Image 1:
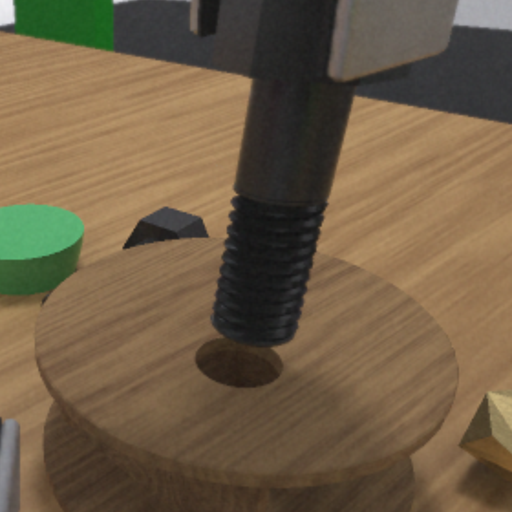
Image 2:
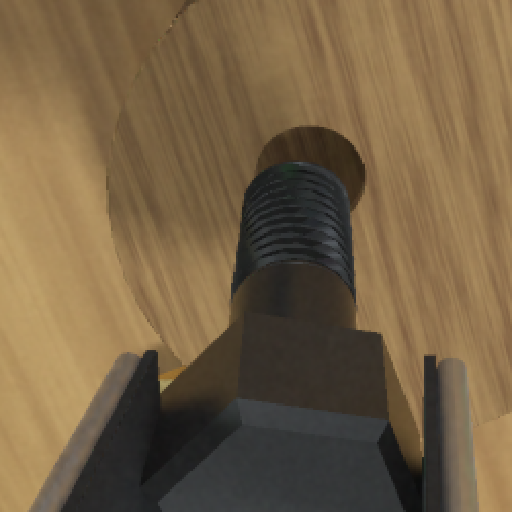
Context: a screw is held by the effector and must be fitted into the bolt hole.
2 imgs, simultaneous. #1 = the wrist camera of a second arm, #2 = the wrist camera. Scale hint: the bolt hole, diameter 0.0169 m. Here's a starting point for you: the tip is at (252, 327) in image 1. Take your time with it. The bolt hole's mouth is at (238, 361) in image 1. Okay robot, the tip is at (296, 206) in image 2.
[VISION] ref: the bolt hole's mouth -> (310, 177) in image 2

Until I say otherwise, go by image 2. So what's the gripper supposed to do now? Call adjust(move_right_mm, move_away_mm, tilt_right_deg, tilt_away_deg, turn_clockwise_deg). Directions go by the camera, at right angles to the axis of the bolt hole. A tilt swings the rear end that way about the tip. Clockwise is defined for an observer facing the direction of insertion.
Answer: adjust(1.4, -1.1, -4, -6, 0)
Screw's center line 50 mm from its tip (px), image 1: (311, 41)
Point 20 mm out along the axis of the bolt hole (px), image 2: (302, 233)
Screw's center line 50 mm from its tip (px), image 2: (290, 441)
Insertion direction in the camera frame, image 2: [-0.01, -0.40, 0.92]
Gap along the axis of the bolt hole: 9 mm
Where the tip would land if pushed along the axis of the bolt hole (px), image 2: (300, 183)
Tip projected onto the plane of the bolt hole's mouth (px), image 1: (246, 364)
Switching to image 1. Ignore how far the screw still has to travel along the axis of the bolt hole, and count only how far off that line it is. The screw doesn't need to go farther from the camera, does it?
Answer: Yes, it does.
